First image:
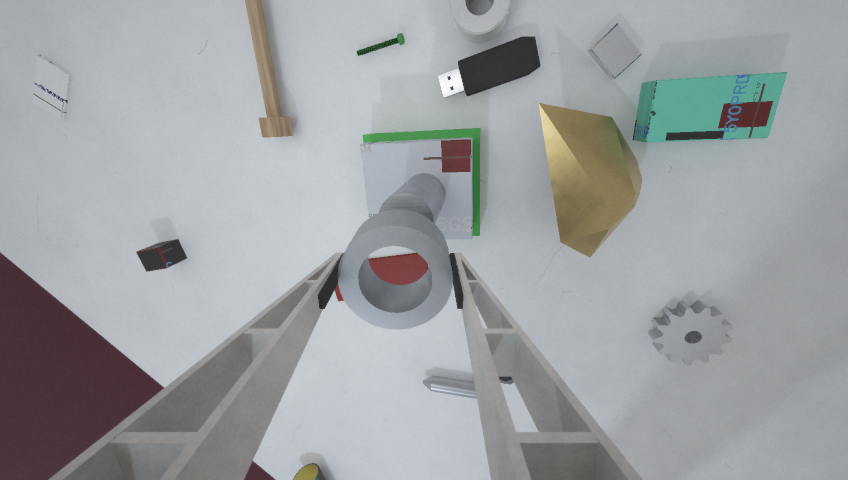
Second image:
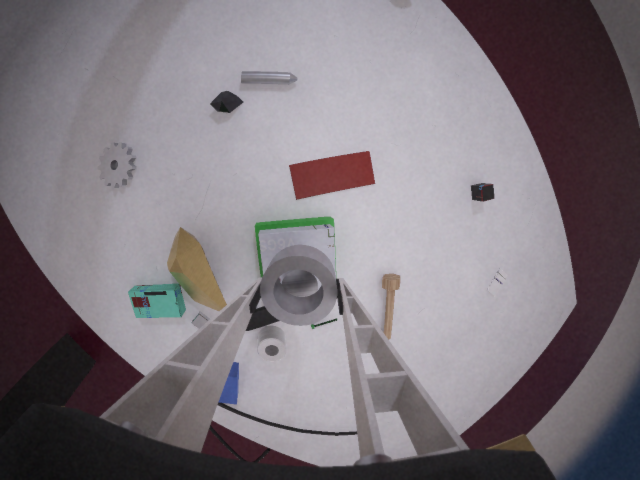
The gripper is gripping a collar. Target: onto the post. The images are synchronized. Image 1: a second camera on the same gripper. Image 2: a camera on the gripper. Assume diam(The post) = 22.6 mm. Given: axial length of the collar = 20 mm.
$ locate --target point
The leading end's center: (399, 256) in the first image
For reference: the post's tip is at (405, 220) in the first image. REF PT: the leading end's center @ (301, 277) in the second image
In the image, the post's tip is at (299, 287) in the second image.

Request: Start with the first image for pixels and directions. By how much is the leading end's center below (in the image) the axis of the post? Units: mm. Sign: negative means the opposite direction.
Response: +10.8

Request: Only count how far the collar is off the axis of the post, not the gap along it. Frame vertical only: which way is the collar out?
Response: Toward the bottom

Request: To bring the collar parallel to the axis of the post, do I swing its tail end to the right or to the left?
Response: Left

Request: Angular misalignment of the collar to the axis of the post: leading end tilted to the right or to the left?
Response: Left

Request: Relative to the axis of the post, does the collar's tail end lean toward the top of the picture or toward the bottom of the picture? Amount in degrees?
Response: Up, 1°

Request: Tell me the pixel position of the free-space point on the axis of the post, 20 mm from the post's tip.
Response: (393, 237)

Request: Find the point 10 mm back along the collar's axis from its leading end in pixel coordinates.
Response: (397, 267)

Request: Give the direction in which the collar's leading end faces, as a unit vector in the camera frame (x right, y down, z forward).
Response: [0.00, -0.34, 0.94]

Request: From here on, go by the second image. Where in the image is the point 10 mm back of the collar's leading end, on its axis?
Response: (299, 284)

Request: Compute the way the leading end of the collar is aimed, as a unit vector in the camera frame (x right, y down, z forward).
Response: [0.00, -0.24, 0.97]

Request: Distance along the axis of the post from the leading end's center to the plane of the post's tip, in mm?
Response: 11.3 mm

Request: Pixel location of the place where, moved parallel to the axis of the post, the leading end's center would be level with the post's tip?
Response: (299, 270)

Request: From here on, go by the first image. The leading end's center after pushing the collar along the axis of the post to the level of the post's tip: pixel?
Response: (405, 246)
